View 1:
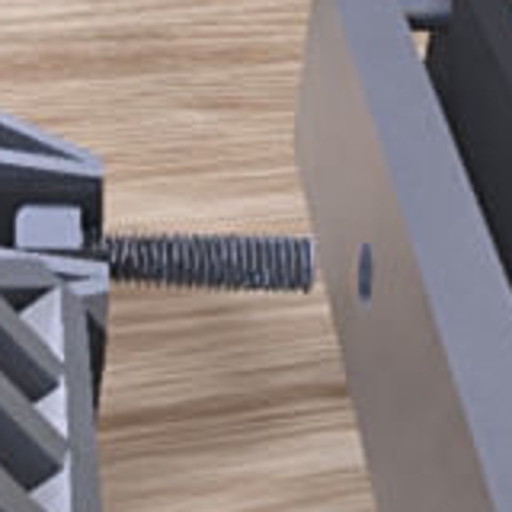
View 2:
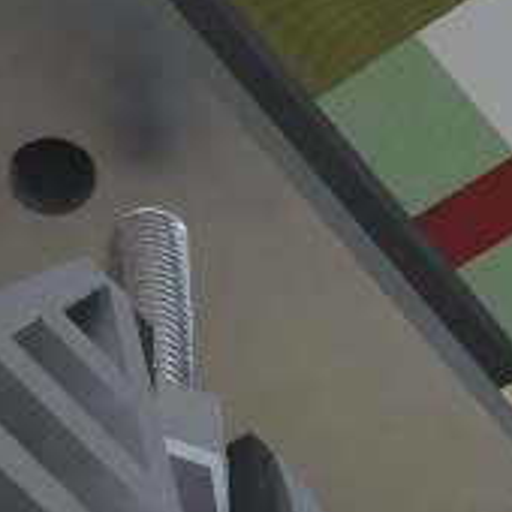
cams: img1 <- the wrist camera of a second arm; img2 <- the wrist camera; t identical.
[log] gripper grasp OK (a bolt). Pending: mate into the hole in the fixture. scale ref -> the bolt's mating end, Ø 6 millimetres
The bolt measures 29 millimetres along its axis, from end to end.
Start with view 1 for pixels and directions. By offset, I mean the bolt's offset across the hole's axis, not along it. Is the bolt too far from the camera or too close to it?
Too close to the camera, by 7.3 mm.
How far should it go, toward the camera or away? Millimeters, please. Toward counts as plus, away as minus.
-7.3 mm
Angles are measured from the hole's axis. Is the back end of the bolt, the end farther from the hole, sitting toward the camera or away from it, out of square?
Away from it
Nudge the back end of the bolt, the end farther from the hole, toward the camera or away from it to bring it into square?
Toward the camera
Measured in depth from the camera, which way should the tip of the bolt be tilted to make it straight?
Away from the camera
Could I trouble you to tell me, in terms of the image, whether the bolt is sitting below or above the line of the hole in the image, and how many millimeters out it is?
Above, 0.8 mm
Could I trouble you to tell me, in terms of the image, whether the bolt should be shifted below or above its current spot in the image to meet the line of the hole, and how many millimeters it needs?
Below, 0.8 mm
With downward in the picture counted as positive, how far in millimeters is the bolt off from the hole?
-0.8 mm
